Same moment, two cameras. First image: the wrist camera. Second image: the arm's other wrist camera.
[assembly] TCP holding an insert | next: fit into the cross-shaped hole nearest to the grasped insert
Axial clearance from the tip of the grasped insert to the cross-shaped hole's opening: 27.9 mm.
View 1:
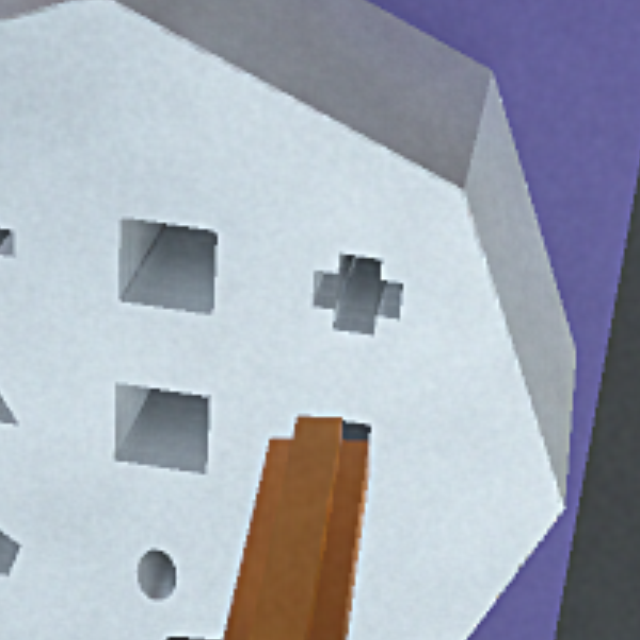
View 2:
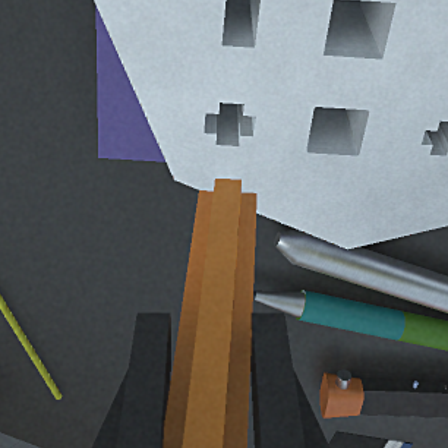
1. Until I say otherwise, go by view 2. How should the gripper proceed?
Swing the insert's back end 4° to the right, pivoting on its tip. Twist it 4° clockwise, as seen from its back end. Shift the insert 0.8 mm to the right and 2.5 mm away from the viewer. Then guide it straight in.
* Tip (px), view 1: (319, 457)
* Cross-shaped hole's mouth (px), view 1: (357, 294)
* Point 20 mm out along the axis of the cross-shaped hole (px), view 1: (324, 391)
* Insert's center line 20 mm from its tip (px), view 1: (294, 594)
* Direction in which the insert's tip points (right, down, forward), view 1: [0.01, -0.44, 0.90]
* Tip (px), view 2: (227, 202)
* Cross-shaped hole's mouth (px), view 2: (229, 125)
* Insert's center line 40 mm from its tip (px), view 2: (209, 402)
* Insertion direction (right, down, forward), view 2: [0.00, -0.58, 0.82]
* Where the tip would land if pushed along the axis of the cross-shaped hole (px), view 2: (225, 114)
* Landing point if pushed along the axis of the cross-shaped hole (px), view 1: (365, 314)
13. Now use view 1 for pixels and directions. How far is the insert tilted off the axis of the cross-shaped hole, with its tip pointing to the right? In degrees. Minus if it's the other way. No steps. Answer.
-4
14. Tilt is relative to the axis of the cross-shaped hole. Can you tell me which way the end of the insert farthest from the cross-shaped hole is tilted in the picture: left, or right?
Right
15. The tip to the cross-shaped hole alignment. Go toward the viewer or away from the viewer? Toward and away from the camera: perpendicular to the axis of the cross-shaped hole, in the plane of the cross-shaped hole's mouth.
Toward
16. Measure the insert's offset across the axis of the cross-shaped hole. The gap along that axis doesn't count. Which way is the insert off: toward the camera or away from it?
Away from the camera, 2.1 mm.
